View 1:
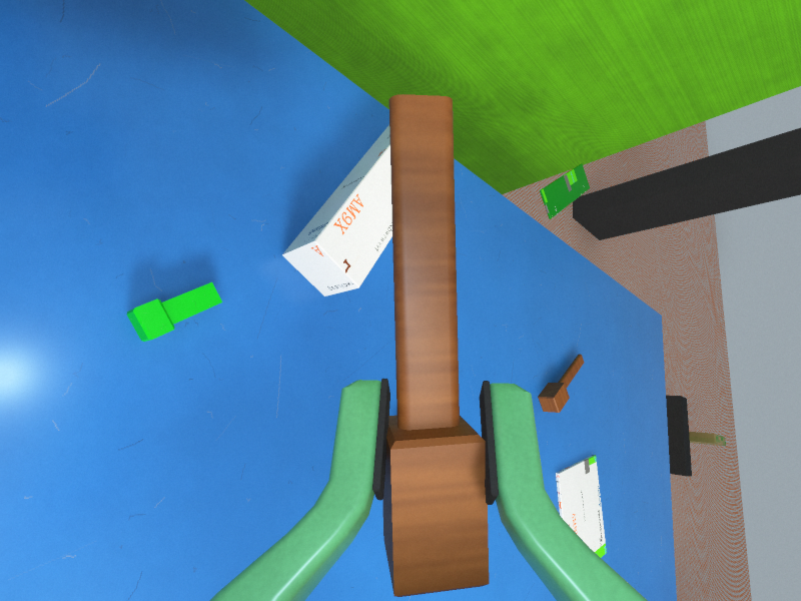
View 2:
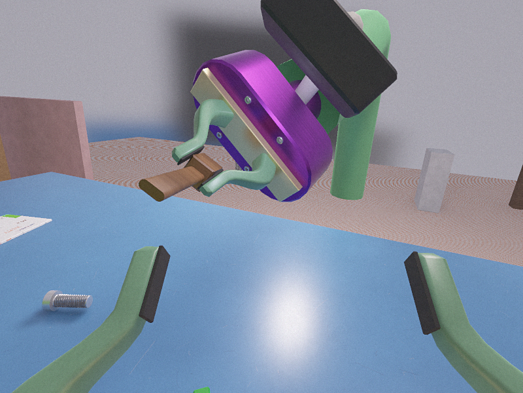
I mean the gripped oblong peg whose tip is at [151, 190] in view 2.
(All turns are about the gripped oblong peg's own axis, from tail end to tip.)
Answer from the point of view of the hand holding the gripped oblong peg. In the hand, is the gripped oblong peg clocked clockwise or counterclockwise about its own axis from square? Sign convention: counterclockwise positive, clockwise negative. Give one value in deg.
-12

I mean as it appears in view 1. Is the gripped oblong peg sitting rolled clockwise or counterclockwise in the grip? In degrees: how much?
clockwise, 12 degrees

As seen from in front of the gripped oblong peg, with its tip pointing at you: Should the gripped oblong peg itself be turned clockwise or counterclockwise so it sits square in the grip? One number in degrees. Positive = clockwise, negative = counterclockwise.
+12

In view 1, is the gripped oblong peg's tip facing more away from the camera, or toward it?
away

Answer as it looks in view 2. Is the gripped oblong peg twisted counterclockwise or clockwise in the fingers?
counterclockwise
